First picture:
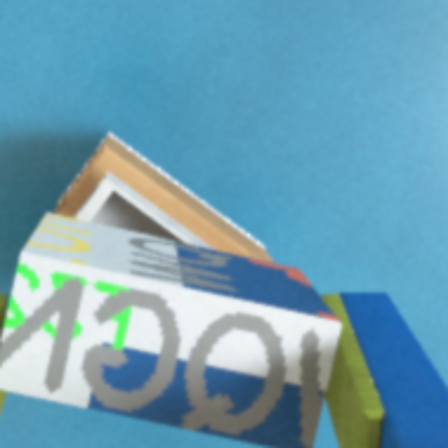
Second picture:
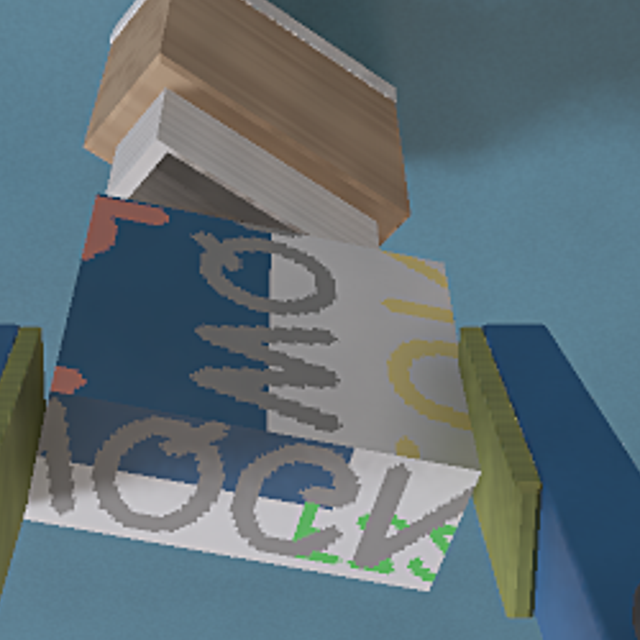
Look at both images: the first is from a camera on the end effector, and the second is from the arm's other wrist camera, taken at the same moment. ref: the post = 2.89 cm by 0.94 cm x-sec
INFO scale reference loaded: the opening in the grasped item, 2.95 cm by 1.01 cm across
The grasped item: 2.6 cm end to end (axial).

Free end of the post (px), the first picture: (169, 267)
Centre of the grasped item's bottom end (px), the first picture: (161, 293)
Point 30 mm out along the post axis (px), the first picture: (179, 326)
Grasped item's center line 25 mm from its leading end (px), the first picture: (166, 352)
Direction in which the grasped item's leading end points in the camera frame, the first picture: [-0.03, 0.00, 1.00]
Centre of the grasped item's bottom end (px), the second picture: (255, 283)
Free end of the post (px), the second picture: (245, 240)
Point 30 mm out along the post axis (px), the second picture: (232, 467)
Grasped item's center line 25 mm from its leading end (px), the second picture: (248, 488)
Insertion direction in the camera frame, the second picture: [0.03, -0.47, 0.88]
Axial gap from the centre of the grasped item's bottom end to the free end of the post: 8.6 mm
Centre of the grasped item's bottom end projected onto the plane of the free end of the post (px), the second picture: (257, 229)
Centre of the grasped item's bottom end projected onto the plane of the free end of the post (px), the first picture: (159, 278)

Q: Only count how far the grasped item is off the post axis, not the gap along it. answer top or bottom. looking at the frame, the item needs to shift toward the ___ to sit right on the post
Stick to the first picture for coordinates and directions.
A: top

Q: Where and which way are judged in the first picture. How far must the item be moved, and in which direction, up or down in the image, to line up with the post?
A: 1.5 mm up

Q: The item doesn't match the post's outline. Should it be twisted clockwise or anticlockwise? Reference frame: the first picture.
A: clockwise

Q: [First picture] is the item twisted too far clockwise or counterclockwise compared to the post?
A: counterclockwise

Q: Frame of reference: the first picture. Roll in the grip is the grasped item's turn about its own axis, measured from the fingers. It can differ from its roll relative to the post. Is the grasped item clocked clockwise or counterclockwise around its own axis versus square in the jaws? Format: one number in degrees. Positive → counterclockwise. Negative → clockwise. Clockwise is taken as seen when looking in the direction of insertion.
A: -13
